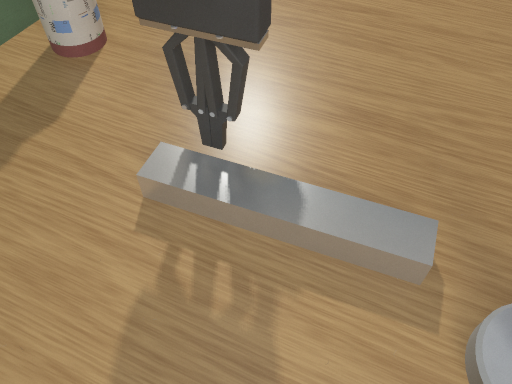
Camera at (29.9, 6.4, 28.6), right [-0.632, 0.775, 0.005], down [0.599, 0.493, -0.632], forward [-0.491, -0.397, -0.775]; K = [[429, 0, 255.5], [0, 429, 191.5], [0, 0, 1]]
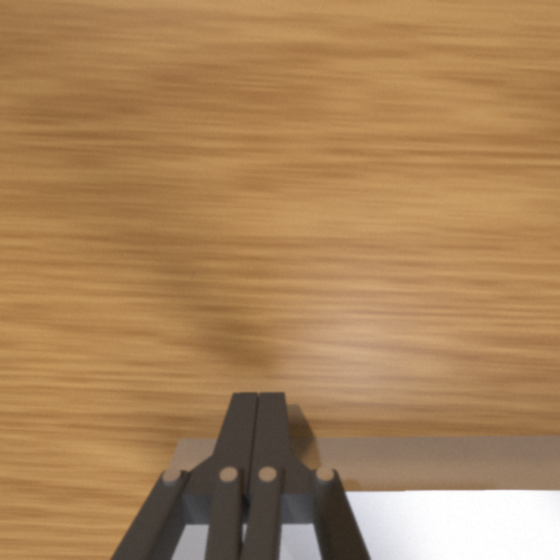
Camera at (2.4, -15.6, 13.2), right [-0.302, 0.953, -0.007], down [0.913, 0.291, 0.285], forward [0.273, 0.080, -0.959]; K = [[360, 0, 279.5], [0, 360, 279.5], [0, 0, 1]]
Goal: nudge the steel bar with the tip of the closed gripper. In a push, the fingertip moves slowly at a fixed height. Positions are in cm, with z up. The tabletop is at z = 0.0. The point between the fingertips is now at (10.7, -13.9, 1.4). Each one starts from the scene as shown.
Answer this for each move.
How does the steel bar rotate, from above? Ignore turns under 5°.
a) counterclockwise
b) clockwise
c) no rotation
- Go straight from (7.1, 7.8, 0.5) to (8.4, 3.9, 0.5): c
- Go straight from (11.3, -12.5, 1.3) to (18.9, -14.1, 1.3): a
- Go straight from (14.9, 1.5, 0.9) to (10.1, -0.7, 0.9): a
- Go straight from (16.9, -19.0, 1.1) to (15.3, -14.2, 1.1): c
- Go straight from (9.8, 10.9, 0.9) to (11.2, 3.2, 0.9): c
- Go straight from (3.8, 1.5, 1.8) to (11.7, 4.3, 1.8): b
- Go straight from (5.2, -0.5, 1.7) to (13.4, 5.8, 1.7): b
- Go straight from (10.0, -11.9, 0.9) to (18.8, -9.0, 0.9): a
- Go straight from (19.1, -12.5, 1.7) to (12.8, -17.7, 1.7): b
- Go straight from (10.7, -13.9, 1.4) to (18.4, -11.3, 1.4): a
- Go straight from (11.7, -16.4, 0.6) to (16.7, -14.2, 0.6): a
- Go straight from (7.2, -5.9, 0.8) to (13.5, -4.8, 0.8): c
